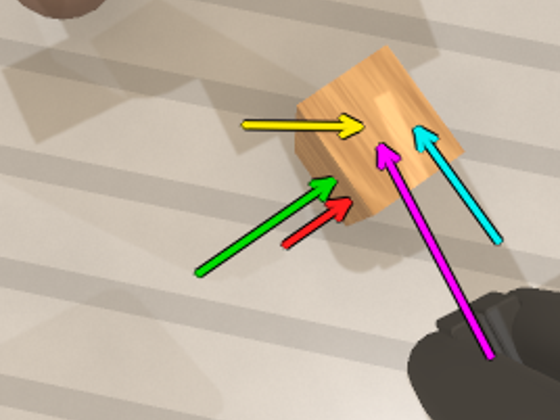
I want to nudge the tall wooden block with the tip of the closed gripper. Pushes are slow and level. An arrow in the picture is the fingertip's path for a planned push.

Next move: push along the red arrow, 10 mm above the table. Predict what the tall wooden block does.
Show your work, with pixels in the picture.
The push goes from (285, 244) to (347, 201).
In the picture, it goes mostly right.
The center of mass is at (362, 151). Projected to the push's height, it's at (353, 163).
The push's line passes below the center of mass.
Pushing right, below the center of mass, turns it counterclockwise.
Answer: It slides, and turns counterclockwise by about 45° (seen from above).
